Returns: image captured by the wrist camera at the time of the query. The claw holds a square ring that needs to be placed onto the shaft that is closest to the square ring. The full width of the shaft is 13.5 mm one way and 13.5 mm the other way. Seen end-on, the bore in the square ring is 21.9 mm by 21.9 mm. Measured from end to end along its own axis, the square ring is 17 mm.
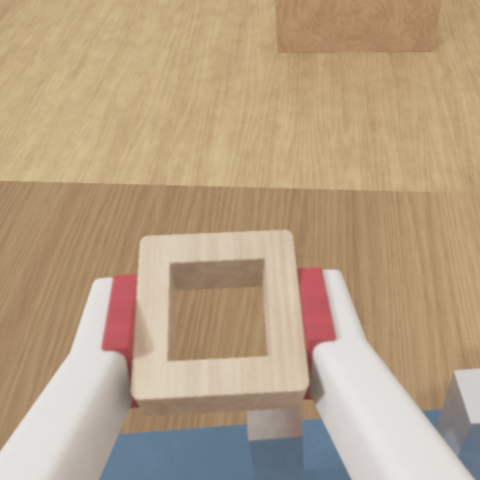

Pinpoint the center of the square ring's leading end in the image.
(220, 332)
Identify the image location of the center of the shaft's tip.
(273, 410)
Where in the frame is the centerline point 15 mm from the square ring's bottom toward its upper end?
(218, 310)
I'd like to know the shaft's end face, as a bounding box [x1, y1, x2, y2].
[245, 383, 302, 440]
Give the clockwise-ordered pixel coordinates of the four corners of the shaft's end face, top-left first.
(245, 387), (296, 383), (302, 436), (248, 440)
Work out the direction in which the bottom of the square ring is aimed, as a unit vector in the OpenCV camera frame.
[-0.01, 0.59, 0.81]
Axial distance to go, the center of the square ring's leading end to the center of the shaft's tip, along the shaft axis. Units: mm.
23 mm
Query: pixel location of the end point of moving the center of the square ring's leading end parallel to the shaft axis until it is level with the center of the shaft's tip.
(229, 377)
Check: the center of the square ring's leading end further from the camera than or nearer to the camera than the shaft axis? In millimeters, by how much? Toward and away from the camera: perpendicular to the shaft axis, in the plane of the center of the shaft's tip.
Further, 11 mm
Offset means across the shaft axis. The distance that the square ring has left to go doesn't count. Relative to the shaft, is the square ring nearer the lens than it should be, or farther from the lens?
Farther
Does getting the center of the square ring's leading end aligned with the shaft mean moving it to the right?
Yes
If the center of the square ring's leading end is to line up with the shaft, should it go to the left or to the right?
Right
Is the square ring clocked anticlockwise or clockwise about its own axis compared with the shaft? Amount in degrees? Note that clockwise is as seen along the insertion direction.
Anticlockwise, 0.1°
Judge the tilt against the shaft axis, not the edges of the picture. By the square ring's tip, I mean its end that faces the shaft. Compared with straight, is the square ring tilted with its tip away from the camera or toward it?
It's tilted with its tip away from the camera.
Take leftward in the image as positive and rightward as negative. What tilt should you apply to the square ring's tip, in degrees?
-2.9°
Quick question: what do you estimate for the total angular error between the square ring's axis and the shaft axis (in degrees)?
13.7°
